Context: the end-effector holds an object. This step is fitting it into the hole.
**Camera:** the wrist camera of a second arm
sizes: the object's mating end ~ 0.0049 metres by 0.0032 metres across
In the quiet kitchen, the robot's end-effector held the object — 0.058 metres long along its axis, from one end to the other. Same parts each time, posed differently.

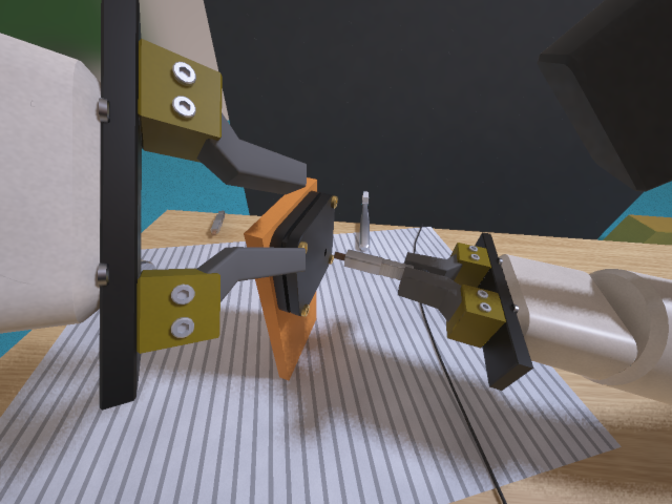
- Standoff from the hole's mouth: 6.1 mm

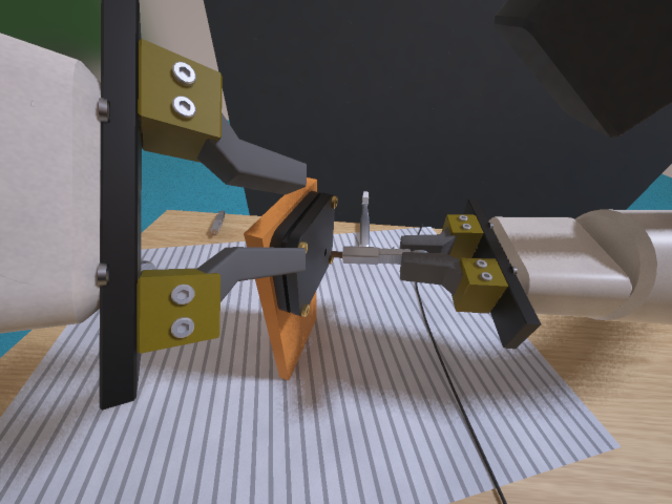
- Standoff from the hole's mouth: 3.9 mm

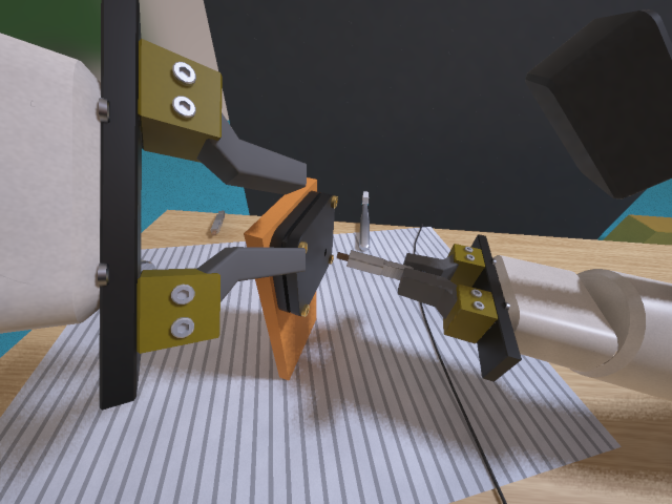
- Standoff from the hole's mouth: 7.2 mm

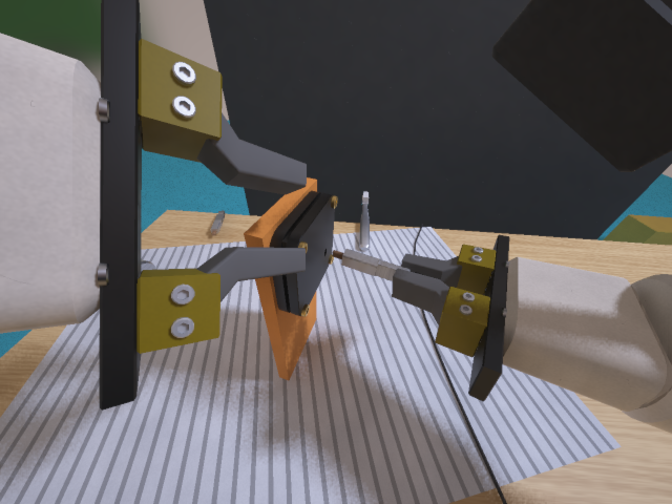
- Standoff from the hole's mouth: 4.4 mm

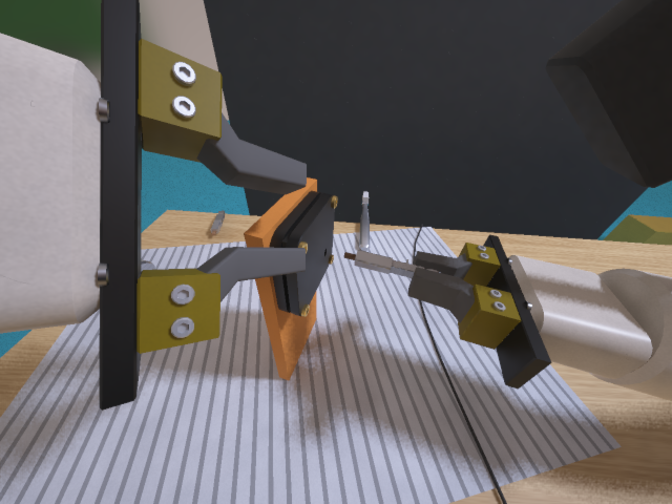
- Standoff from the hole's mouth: 11.8 mm
